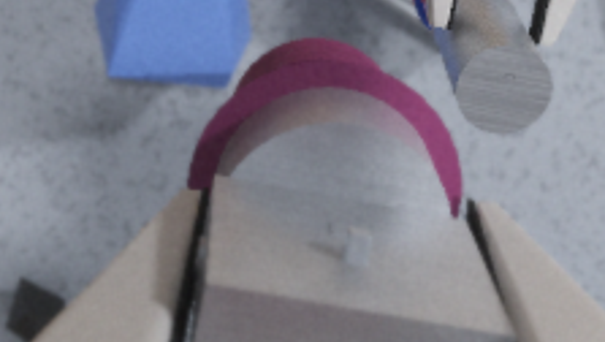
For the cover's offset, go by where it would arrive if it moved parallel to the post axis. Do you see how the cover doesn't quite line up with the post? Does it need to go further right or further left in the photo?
It needs to go further right.
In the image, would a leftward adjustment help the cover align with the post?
No
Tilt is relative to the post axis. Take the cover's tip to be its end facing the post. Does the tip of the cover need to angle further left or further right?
Further right
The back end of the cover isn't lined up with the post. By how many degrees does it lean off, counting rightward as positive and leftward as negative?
+3°
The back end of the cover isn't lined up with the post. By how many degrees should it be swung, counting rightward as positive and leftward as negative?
-3°
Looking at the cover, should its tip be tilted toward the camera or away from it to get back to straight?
toward
